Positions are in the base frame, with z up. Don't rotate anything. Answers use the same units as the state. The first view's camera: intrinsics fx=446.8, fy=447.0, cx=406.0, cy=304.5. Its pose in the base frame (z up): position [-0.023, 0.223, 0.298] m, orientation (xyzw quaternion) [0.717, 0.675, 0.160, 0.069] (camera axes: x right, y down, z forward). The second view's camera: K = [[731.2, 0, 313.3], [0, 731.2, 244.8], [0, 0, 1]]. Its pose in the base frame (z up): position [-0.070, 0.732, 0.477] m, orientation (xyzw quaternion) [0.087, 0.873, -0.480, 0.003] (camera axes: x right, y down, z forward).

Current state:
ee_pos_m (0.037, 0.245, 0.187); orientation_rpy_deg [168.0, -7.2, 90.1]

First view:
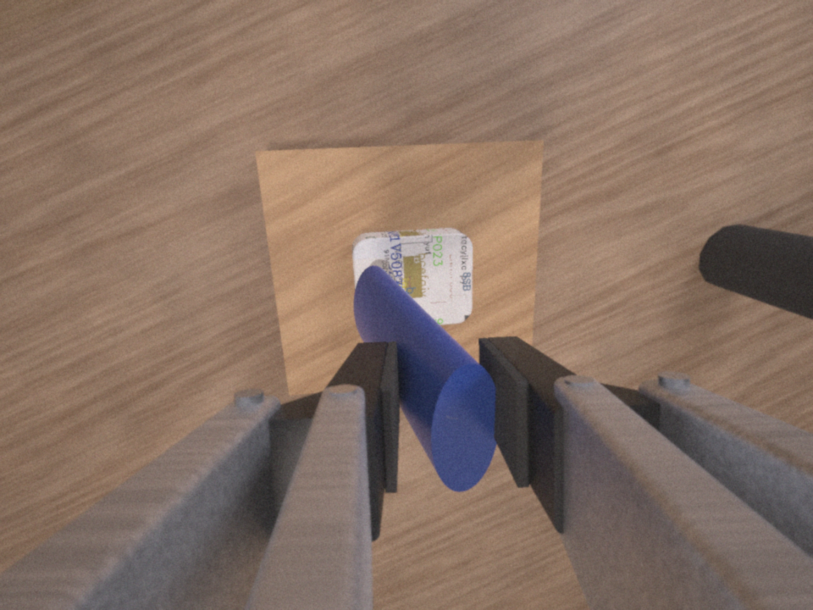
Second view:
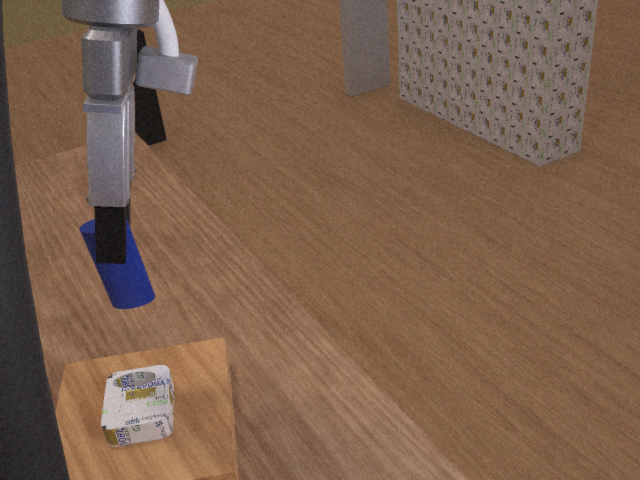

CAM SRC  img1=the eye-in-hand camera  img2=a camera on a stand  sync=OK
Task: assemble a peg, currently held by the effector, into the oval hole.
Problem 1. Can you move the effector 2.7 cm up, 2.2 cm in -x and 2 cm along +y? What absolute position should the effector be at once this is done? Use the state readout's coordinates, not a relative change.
(0.015, 0.265, 0.214)
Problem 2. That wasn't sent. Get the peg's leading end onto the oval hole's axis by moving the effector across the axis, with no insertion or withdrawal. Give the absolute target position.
(0.053, 0.253, 0.187)
